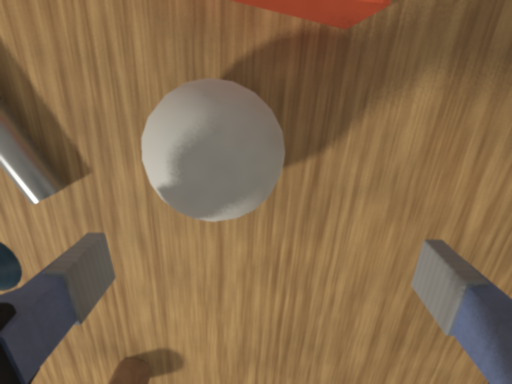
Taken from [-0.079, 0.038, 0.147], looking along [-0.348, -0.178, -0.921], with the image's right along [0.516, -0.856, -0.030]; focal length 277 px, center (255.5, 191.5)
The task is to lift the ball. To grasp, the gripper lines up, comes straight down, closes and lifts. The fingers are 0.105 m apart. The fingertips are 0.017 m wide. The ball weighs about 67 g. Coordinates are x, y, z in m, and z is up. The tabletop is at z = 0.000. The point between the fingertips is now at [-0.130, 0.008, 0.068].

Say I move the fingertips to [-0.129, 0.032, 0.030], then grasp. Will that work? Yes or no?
Yes
